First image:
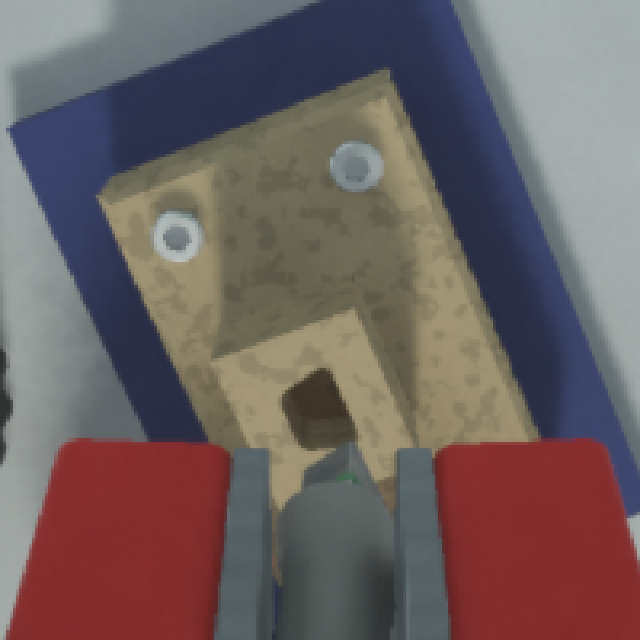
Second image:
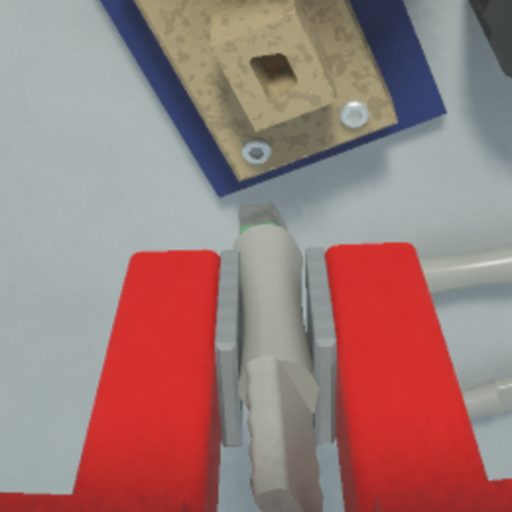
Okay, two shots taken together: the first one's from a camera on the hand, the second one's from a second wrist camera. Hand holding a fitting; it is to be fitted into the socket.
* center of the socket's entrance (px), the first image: (317, 414)
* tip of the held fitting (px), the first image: (344, 489)
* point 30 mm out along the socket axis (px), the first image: (312, 589)
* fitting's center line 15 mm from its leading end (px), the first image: (336, 618)
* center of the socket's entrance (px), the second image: (275, 74)
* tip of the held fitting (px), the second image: (265, 221)
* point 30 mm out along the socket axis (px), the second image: (282, 212)
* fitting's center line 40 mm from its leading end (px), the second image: (289, 495)
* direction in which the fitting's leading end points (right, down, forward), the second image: [-0.03, -0.49, 0.87]
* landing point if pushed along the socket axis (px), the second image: (261, 106)
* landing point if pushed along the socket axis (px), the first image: (341, 358)
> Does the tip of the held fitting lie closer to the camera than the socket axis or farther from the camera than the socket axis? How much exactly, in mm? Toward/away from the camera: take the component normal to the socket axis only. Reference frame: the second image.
farther, 5 mm
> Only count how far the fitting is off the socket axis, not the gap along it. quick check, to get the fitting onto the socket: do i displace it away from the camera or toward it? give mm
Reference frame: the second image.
toward the camera, 5 mm
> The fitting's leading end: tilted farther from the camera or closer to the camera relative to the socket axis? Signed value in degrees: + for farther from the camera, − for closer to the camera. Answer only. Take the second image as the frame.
+5
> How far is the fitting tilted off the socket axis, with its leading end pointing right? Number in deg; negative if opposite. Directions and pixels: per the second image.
-2
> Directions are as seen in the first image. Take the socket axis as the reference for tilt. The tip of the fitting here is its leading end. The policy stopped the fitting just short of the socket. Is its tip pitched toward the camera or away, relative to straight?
Its tip is pitched toward the camera.
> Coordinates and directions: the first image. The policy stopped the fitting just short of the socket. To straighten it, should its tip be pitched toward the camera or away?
Its tip should be pitched away from the camera.
